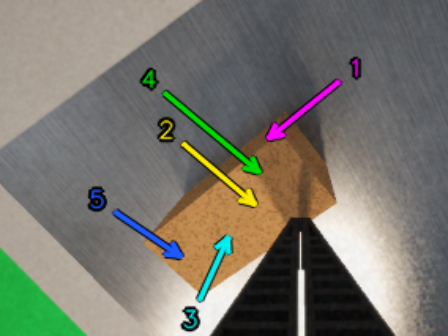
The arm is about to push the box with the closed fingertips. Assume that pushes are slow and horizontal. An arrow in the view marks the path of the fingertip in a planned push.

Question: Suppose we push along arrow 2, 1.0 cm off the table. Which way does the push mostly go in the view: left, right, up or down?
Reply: right

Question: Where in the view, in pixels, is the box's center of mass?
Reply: (246, 198)

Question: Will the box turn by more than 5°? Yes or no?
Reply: Yes
